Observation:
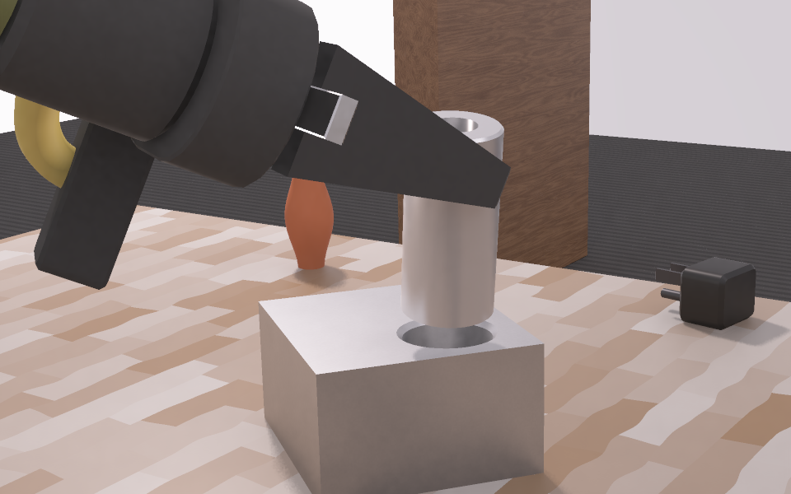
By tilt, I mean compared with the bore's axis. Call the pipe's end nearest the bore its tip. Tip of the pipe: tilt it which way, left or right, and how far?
2.9° to the right
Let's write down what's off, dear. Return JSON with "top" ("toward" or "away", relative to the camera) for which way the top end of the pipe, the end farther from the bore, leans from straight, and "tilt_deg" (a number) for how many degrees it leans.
{"top": "toward", "tilt_deg": 8.9}
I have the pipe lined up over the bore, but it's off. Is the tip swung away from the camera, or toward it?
Away from the camera.
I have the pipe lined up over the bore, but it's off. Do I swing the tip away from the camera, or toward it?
Toward the camera.
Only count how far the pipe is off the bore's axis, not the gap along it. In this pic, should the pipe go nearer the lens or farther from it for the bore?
Farther
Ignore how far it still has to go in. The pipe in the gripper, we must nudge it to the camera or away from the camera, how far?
Away from the camera, 11 mm.
